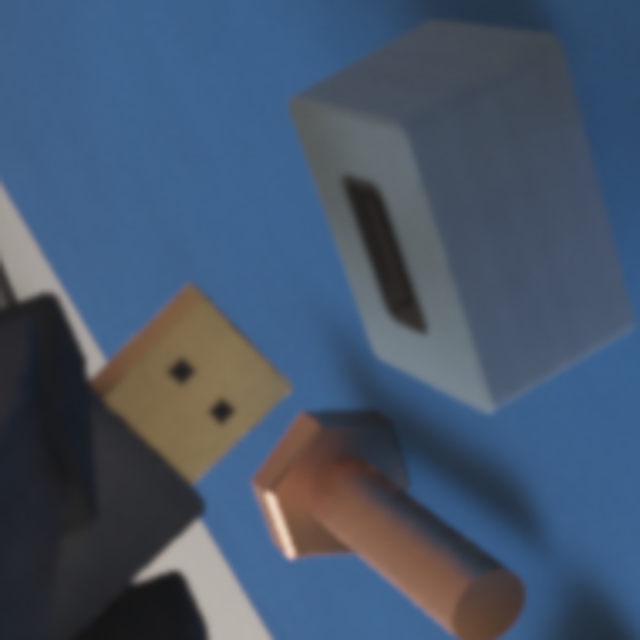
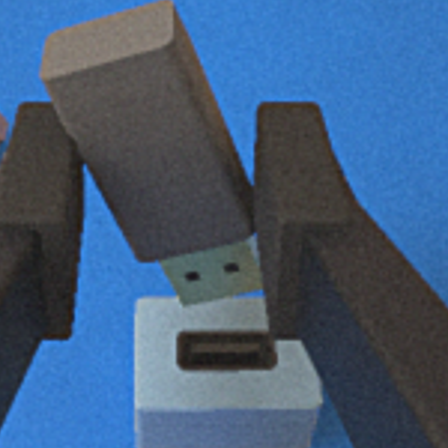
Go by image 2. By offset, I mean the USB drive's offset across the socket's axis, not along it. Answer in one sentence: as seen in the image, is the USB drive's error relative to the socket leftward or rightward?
Its error is leftward.
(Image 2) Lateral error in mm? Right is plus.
-1.2 mm
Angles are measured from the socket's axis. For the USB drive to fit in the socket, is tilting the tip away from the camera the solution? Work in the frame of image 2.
Yes
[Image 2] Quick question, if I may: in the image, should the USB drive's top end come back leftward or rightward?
It should come back 21° rightward.
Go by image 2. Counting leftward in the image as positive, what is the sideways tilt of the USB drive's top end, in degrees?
21°
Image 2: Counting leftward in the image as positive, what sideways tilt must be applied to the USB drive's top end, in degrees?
-21°
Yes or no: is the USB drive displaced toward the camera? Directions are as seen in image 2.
No
